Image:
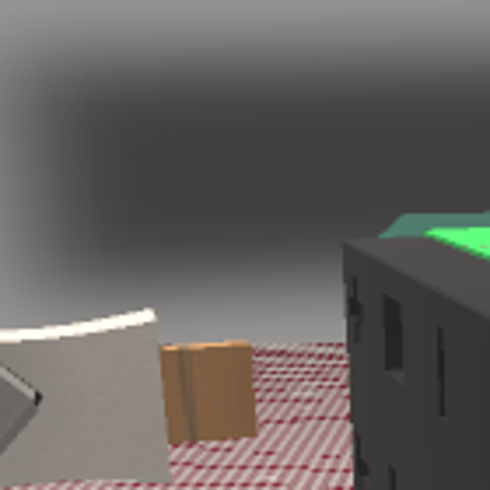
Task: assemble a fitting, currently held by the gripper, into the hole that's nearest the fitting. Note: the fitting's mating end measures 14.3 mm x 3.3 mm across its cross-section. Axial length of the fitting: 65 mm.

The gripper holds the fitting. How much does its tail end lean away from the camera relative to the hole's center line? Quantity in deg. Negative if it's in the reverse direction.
0.0
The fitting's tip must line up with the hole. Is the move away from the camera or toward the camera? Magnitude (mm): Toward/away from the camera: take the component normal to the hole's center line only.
Can't tell exactly from this view: somewhere between 2.0 mm toward and 8.0 mm away. A closer look or another angle would help.
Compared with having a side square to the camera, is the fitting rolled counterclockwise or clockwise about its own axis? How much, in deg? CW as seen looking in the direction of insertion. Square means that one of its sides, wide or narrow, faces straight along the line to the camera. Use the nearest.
12.1 degrees clockwise
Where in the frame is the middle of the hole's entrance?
(441, 373)
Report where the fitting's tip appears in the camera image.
(253, 388)
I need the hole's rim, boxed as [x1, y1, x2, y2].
[436, 325, 445, 422]
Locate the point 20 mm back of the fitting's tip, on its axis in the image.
(117, 399)
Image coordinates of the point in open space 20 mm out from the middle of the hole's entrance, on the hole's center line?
(315, 383)
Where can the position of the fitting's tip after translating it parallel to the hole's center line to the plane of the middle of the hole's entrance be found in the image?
(441, 373)
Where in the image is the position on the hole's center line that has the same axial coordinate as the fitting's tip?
(253, 388)
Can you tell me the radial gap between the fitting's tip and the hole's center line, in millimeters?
0.0
